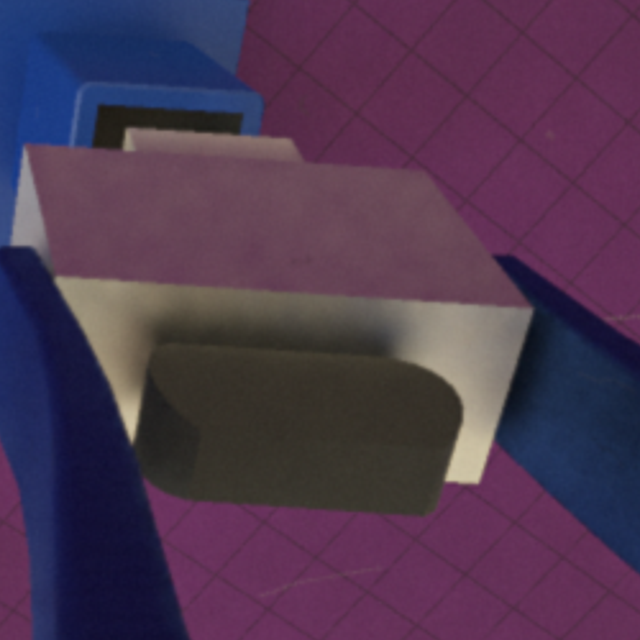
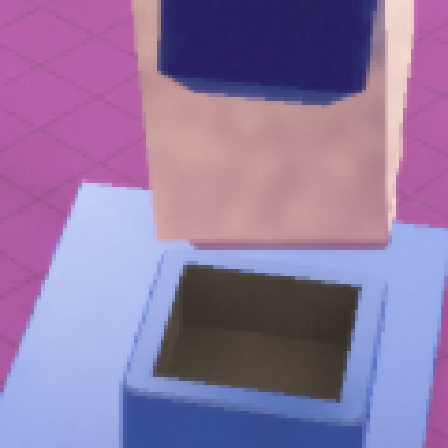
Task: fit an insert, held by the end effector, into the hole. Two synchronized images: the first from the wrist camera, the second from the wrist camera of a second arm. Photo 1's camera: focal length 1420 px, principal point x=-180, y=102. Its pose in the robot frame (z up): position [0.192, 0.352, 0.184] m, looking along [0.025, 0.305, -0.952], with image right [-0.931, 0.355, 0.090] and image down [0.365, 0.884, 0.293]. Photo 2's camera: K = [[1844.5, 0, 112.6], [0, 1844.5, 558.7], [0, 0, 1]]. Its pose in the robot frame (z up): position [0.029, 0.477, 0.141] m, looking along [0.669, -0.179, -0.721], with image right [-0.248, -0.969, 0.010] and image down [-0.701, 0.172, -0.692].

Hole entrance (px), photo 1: x=159, y=179
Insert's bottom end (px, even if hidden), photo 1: x=192, y=201
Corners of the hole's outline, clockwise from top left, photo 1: x=98, y=103, x=243, y=113, x=218, y=252, x=76, y=244
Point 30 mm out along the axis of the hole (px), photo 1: x=253, y=281
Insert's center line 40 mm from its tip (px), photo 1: x=292, y=424
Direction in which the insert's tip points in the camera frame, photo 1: [0.03, -0.41, 0.91]
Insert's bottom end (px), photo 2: x=298, y=203
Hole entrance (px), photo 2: x=259, y=329
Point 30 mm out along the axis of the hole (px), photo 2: x=282, y=55
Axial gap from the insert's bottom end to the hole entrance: 14.3 mm
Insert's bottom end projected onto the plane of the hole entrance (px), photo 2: x=286, y=325
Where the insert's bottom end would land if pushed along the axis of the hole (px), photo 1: x=152, y=159
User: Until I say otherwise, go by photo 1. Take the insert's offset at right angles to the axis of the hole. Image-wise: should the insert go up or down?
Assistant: Down
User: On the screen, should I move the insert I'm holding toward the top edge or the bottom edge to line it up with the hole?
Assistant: bottom
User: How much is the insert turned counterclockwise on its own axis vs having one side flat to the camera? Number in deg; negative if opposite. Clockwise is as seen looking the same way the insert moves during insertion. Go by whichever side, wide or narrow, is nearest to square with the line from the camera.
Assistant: -30
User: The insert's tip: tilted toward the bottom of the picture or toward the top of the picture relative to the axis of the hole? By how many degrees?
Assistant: Up, 7 deg
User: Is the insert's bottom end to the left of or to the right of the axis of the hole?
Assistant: Left
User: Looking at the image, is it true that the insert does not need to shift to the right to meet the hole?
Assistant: No
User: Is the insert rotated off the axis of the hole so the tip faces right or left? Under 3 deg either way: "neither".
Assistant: Right
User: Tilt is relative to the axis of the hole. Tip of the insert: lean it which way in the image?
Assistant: Left
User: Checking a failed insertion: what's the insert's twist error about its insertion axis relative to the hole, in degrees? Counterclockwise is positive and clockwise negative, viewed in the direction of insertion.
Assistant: 2°
